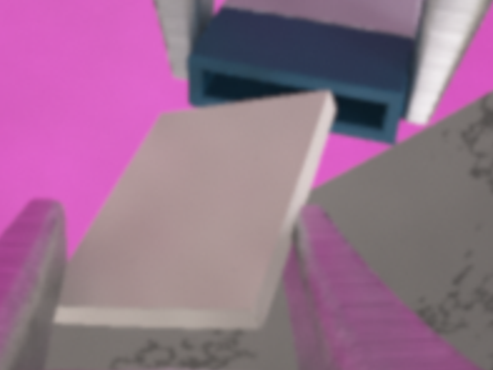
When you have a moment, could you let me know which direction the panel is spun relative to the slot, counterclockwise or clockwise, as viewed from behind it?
Counterclockwise
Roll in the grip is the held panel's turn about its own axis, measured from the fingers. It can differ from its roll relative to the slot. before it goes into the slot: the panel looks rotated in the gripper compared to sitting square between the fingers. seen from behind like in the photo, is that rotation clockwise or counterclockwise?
counterclockwise
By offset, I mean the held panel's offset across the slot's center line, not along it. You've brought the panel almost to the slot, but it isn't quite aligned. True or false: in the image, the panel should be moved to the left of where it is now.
False
